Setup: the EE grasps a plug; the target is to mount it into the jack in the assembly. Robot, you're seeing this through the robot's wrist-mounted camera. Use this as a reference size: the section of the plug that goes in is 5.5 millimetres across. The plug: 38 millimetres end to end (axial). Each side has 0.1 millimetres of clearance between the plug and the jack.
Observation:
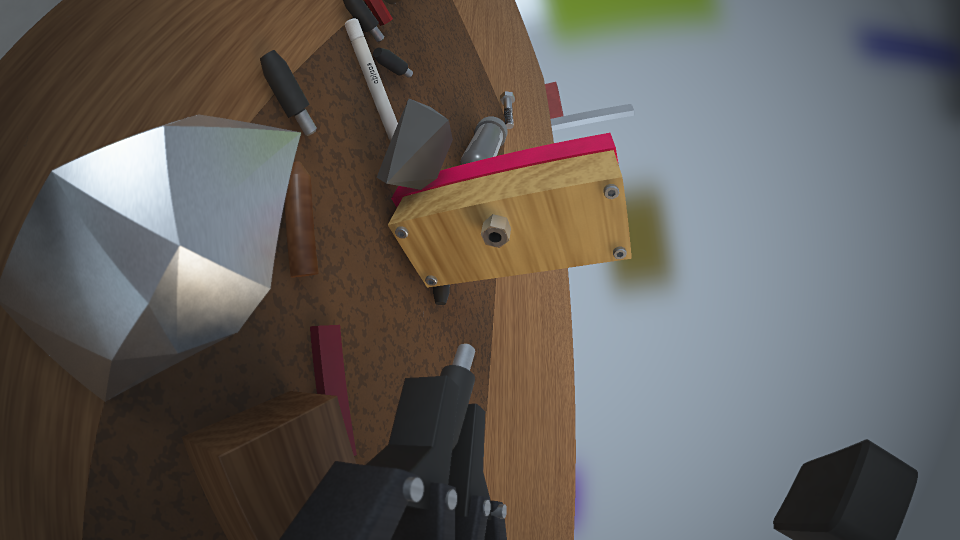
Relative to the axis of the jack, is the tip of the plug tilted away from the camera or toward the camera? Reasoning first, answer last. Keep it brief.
Tip at (467, 347)
10 mm back along its center line: (459, 373)
If it were straight, that would be at (461, 375)
The difference has a component of 1.8 px toward the camera
At about 1.53 px/mm, that's 1.8 / 1.53 = 1.2 mm
Its back end leans asin(1.2 / 10) = 7° that way, so its tip points away from the camera
Answer: Away
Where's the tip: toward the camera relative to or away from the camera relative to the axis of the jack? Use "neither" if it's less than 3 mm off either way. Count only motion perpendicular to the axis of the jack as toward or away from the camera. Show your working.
Tip at (467, 347), jack at (495, 237)
Gap along the axis ≈ 59.2 mm
Pushed straight in, it lands at (492, 227)
Its miss has a component of 8.9 px toward the camera
Scale that way ≈ 1.8 px/mm
Offset = 8.9 / 1.8 = 4.9 mm
Answer: Toward
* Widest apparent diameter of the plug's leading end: 12 px
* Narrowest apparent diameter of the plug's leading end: 8 px
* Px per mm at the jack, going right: 2.3
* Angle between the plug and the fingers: 14°
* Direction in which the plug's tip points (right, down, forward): [0.21, -0.60, 0.77]
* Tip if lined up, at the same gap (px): (471, 356)
